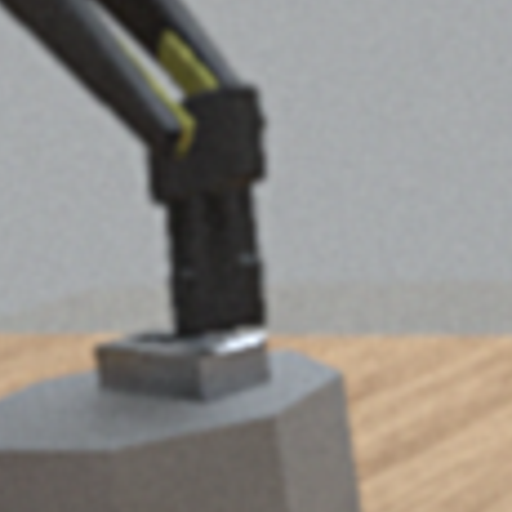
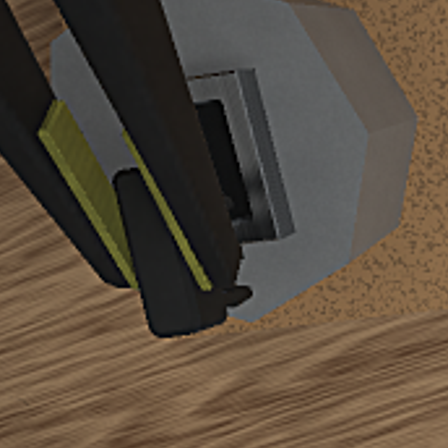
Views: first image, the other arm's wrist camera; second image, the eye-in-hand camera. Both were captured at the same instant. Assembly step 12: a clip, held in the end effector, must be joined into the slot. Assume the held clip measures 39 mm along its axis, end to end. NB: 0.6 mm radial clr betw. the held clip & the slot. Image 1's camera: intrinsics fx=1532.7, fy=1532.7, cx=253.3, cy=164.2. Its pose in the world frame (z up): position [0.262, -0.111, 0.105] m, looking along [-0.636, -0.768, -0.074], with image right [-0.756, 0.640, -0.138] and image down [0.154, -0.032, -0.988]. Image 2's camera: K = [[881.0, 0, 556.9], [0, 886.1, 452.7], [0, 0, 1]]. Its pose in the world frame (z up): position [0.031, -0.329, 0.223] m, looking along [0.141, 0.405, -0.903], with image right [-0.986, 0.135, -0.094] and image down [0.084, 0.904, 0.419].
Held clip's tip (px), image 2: (229, 249)
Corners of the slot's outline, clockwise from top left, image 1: (124, 340), (152, 332), (231, 339), (202, 347)
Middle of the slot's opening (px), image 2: (223, 163)
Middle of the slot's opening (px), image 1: (176, 339)
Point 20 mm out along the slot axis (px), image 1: (159, 223)
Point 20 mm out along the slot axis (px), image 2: (170, 178)
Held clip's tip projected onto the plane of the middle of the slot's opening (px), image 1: (221, 348)
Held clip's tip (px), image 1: (219, 334)
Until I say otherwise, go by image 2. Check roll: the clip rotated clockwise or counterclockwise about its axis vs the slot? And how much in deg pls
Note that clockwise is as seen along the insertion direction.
Counterclockwise, 0.2°
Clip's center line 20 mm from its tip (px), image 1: (209, 212)
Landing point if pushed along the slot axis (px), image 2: (234, 247)
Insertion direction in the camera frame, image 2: [0.09, -0.42, 0.90]
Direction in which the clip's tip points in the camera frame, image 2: [-0.08, -0.24, 0.97]
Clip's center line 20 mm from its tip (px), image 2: (196, 251)
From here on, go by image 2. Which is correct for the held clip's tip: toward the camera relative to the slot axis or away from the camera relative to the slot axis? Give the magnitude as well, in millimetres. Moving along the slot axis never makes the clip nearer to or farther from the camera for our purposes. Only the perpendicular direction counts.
Away, 5.4 mm
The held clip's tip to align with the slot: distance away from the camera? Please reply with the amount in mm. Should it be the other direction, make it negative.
-5.4
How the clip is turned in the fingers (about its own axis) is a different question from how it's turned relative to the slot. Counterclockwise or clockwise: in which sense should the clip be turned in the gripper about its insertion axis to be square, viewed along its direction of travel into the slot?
Clockwise
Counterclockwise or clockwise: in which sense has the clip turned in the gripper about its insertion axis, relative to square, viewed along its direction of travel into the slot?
Counterclockwise
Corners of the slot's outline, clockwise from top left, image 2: (189, 102), (221, 97), (254, 221), (224, 225)
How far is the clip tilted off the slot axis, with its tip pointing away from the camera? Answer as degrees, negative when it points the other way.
13.0
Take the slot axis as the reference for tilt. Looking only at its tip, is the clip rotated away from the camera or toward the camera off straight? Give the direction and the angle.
Away from the camera, 13.0°
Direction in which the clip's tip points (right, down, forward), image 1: [0.09, 0.98, -0.18]
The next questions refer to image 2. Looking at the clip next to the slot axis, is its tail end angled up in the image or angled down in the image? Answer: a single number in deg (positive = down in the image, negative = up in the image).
-6.9
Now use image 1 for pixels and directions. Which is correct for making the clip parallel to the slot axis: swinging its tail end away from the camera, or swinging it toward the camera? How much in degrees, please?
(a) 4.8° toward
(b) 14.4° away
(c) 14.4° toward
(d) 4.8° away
c
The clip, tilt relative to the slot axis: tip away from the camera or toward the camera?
Toward
